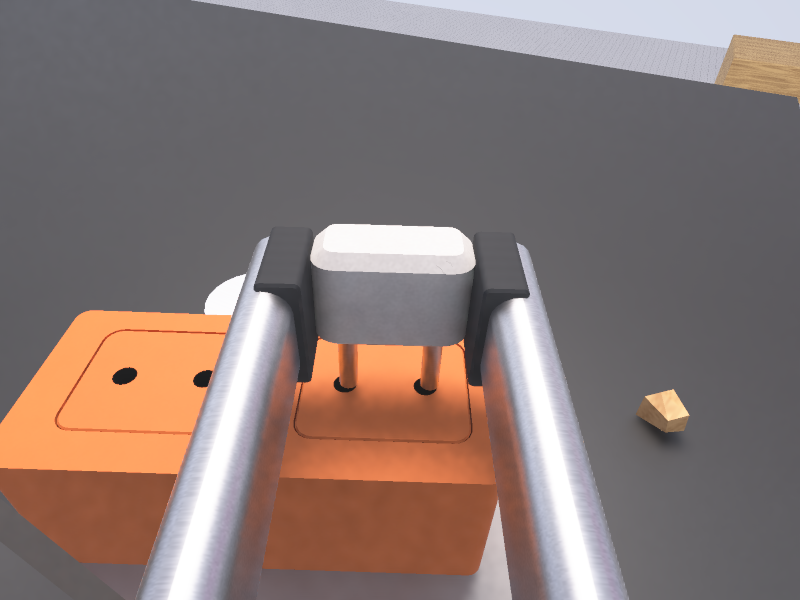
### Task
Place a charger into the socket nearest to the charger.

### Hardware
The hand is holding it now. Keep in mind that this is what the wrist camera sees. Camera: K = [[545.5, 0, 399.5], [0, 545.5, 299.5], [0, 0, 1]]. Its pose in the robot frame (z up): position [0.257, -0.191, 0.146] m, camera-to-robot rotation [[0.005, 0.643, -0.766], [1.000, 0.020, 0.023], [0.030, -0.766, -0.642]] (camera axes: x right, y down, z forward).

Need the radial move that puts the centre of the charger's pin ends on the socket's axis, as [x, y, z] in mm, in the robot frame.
[0.1, -0.9, 0.0]
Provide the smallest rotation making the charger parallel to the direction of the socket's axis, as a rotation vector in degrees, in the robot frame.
[0, 2, 0]
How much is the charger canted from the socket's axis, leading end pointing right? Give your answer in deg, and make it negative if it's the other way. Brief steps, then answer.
Leading end at (389, 384)
30 mm back along its center line: (392, 281)
If it were straight, that would be at (391, 284)
The difference has a component of 0.7 px right
At about 4.94 px/mm, that's 0.7 / 4.94 = 0.1 mm
Its top leans asin(0.1 / 30) = 0° that way
=> 0
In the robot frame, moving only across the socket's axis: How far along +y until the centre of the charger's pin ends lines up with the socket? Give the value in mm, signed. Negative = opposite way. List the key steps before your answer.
Move right ≈ -0.9 mm, along [0.00, 1.00, 0.00]
Move to the far side ≈ -0.1 mm, along [-1.00, 0.00, 0.00]
y: -0.9 × 1.0 + -0.1 × 0.0 = -0.9 mm
=> -0.9
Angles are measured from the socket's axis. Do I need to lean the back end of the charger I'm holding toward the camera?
Yes.
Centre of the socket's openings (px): (385, 384)
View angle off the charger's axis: 44°
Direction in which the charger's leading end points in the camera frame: [-0.03, 0.79, 0.61]
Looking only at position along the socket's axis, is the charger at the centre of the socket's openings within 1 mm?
Yes
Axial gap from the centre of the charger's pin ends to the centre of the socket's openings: 0.3 mm
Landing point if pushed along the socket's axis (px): (389, 384)
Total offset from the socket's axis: 0.9 mm
